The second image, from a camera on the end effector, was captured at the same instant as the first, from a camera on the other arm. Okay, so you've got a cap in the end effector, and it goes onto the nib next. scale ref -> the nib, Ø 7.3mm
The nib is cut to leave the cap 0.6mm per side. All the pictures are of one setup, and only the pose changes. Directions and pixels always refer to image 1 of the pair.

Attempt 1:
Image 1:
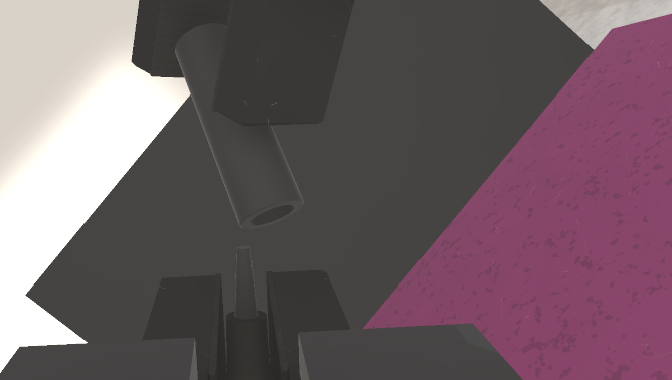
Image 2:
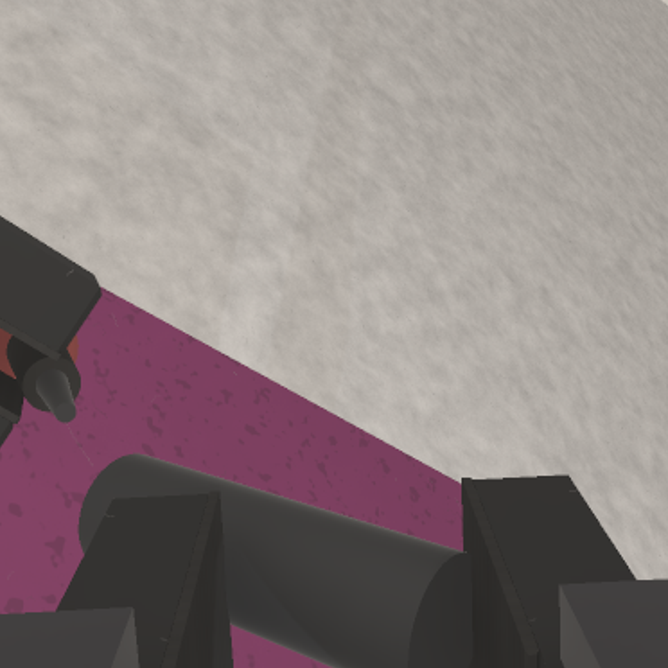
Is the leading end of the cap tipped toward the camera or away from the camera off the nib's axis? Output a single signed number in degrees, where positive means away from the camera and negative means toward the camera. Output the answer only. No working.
-24

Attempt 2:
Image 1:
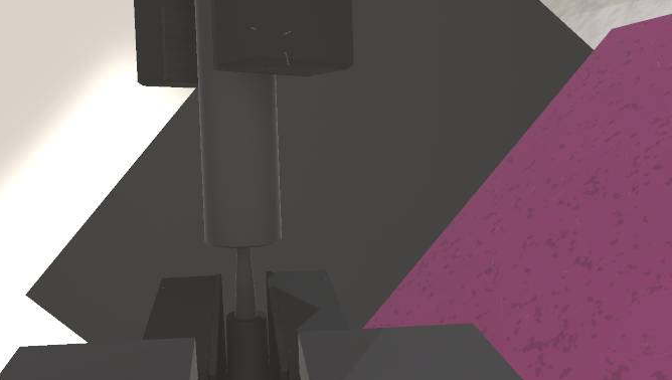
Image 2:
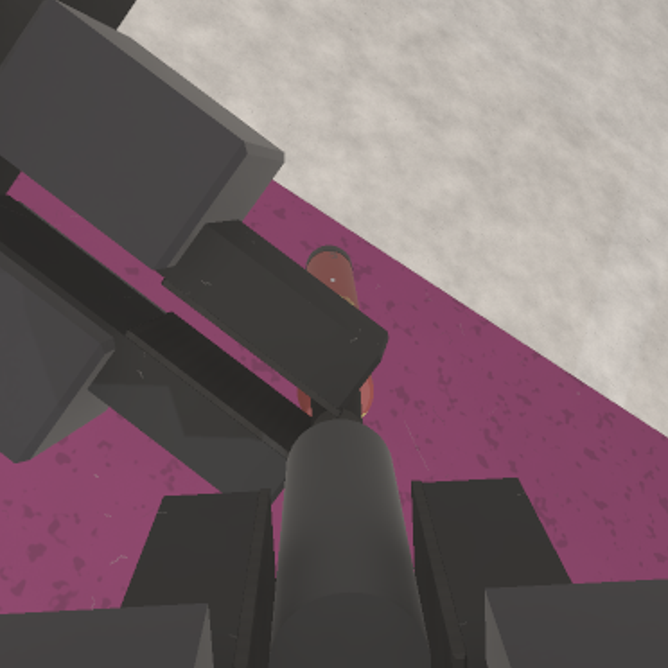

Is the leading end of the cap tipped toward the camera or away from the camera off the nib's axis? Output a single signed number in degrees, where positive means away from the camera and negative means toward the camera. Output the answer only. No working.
0

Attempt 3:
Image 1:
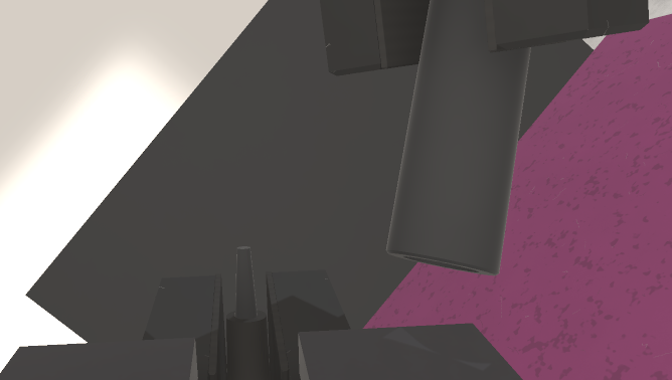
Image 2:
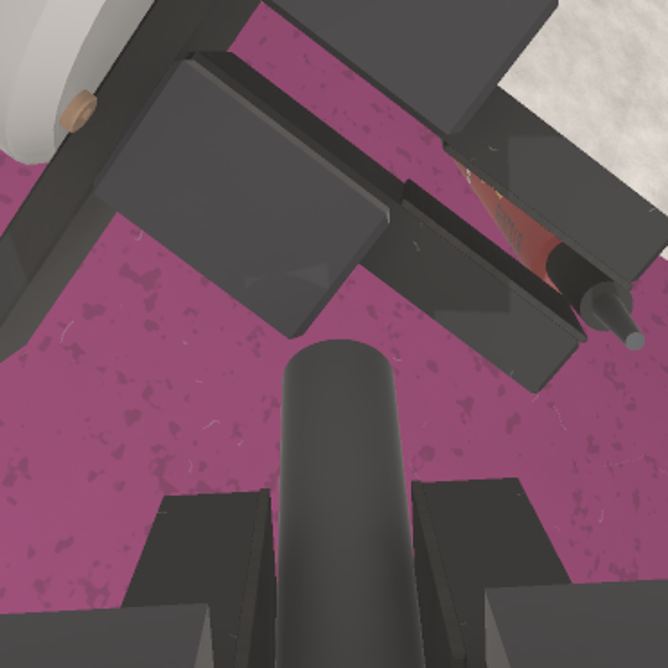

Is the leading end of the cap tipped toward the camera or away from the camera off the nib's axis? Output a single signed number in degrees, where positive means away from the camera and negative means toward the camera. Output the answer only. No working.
-14

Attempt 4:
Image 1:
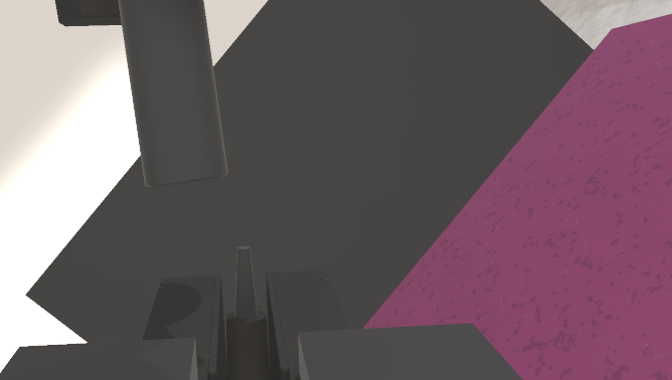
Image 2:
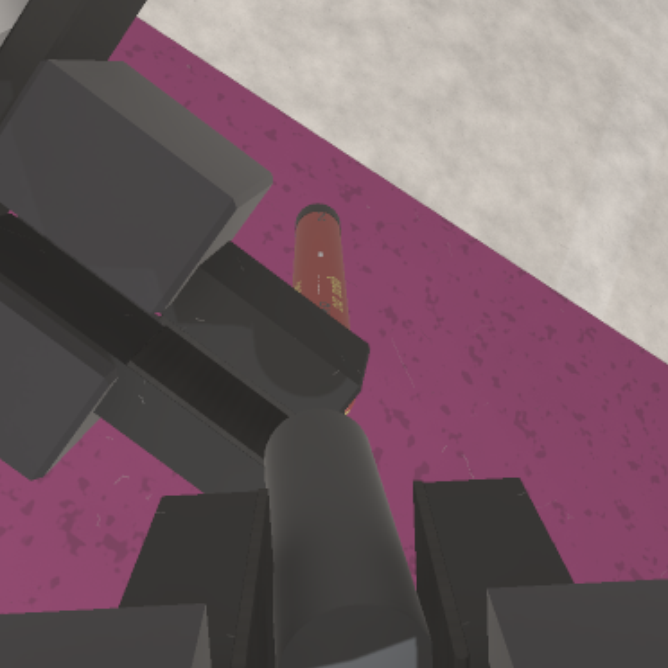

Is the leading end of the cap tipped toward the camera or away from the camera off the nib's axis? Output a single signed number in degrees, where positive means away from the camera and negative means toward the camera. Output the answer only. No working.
-1

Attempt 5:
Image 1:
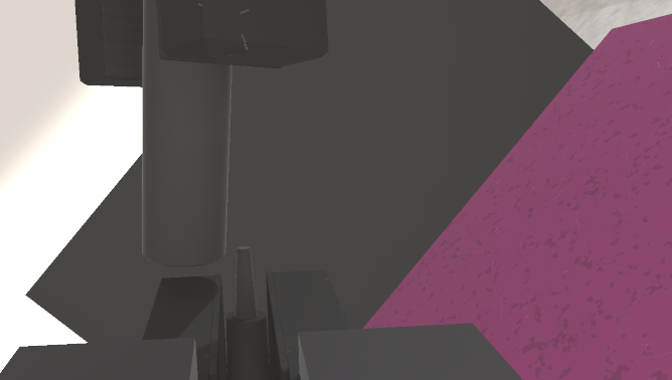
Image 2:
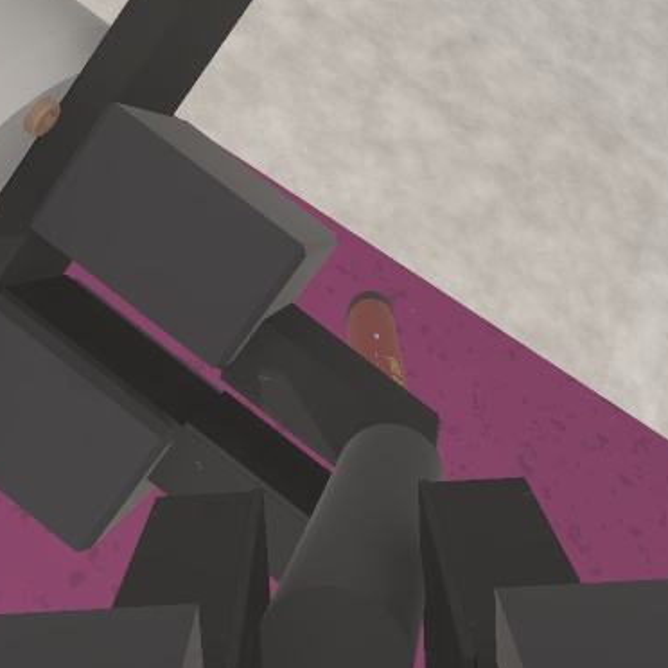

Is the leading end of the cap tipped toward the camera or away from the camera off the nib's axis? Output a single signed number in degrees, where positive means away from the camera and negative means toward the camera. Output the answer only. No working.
8
